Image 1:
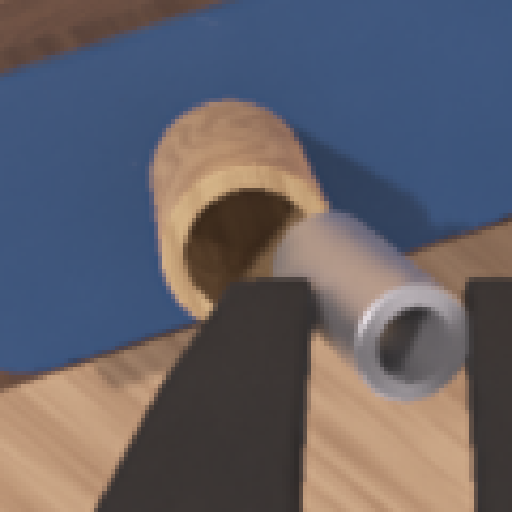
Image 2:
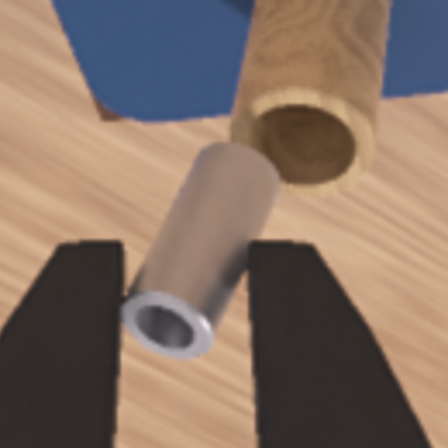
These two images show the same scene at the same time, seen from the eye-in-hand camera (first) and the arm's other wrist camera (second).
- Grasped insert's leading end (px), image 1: [326, 265]
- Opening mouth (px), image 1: [250, 251]
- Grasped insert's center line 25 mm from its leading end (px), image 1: [410, 341]
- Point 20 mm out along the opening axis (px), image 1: [268, 314]
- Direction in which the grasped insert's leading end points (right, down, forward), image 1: [-0.35, -0.29, 0.89]
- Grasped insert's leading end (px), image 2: [237, 176]
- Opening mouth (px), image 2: [300, 146]
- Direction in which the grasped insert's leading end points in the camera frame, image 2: [0.35, -0.70, 0.62]
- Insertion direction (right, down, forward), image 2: [0.16, -0.73, 0.67]
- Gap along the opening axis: 0.0066 m
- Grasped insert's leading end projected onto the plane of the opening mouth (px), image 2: [244, 141]
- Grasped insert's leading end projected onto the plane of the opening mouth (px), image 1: [318, 246]

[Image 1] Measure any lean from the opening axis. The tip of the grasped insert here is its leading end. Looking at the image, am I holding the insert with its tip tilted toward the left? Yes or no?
Yes

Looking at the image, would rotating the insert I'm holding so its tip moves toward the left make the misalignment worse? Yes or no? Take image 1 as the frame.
Yes

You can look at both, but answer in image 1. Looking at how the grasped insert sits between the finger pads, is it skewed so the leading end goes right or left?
Left

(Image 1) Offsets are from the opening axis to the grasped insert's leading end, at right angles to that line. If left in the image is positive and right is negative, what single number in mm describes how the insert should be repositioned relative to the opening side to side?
+7.2 mm

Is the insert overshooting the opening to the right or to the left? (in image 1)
right

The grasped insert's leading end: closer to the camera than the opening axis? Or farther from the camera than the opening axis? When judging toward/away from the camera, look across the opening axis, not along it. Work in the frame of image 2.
Farther

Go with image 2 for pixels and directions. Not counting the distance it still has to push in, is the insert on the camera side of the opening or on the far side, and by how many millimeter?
On the far side, 0.9 mm.
